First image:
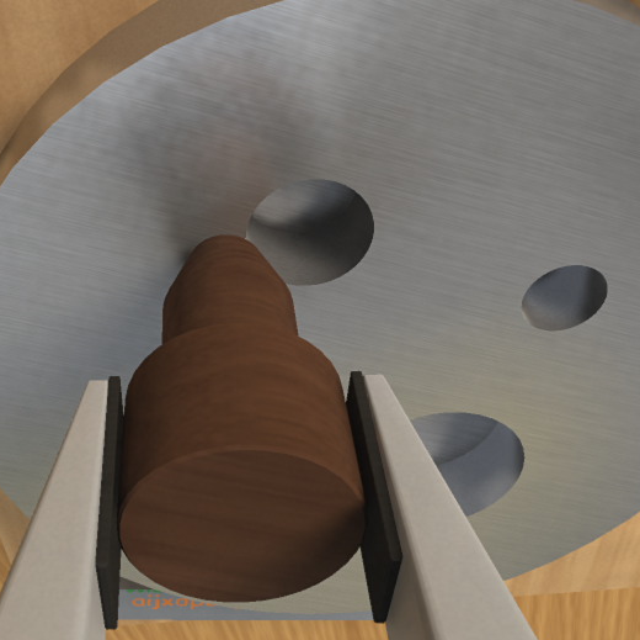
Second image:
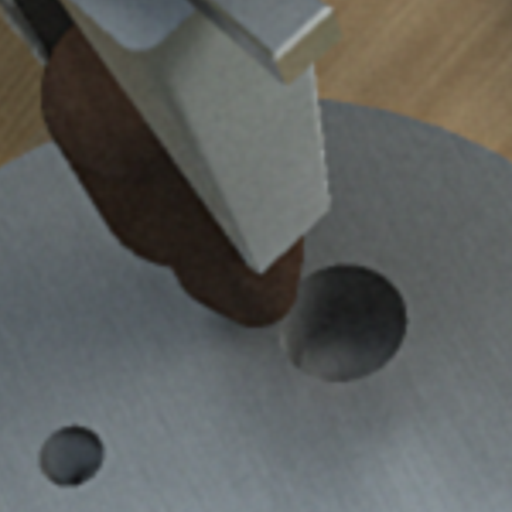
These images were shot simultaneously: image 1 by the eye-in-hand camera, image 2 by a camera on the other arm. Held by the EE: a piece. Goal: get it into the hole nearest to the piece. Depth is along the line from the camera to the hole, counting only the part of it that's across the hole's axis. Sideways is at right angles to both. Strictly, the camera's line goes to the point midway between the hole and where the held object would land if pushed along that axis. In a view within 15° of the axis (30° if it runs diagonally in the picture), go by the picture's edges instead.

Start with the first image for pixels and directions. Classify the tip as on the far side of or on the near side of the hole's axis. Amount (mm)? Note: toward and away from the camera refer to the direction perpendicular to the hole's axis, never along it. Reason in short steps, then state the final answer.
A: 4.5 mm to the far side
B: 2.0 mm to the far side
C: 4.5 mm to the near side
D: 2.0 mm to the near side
The first image: tip at (225, 266), hole at (309, 234)
The second image: tip at (258, 293), hole at (342, 322)
Let g be the gap along the axis, d the offset away from the first image's camera, and s the offset to the right in the first image
s ≈ -17.7 mm
In the first image it looks 2.5 mm out along the axis: 0.58 g + 0.81 d + 0.07 s = 2.5
In the second image it looks 11.2 mm out along the axis: 0.5 g - 0.45 d - 0.74 s = 11.2
Solving: g = 0.2 mm, d = 4.5 mm
Answer: A

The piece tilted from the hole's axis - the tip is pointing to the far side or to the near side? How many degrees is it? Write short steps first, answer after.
If it were straight, the piece would be seen about 37° from end-on
It's seen about 36° from end-on
Its back end leans 37 - 36 = 1° to the near side, so its tip points to the far side
Answer: far side, 1 deg
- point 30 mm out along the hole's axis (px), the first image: (330, 333)
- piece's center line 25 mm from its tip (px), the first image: (230, 346)
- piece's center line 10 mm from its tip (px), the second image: (245, 266)
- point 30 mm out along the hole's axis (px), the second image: (309, 243)
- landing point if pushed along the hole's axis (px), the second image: (258, 293)
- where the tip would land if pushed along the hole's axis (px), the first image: (225, 265)

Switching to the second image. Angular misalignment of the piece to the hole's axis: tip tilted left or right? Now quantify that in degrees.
0 deg

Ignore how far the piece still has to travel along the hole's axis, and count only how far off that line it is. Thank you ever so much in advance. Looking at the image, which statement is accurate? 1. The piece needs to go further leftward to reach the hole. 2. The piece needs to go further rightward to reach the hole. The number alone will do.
2

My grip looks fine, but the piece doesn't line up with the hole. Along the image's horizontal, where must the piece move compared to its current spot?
To the right of it.
